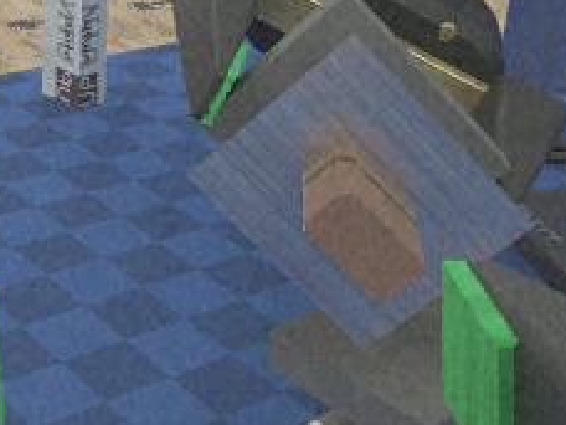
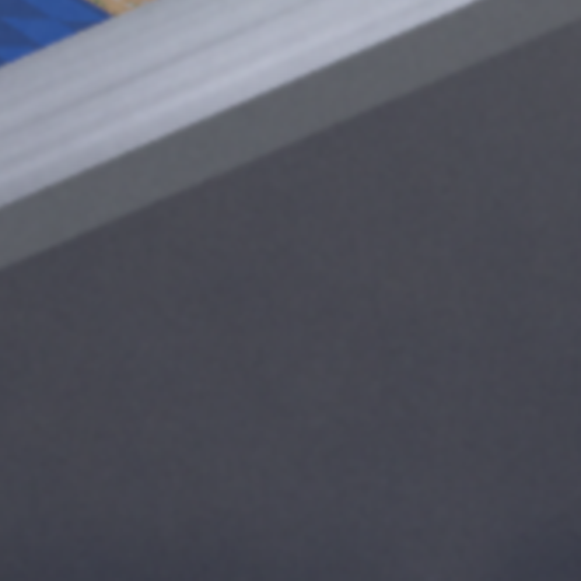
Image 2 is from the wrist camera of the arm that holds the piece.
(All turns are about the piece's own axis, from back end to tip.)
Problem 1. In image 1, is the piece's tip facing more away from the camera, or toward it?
toward

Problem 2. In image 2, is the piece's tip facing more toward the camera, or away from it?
away

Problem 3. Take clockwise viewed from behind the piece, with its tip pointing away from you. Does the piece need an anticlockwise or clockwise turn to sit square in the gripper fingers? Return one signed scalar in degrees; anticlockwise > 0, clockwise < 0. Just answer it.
-20

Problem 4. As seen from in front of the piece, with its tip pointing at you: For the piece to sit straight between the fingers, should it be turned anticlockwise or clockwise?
anticlockwise

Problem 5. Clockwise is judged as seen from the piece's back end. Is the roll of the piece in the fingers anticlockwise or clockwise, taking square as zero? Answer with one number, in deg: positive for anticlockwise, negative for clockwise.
20

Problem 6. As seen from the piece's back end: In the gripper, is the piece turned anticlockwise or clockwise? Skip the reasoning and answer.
anticlockwise
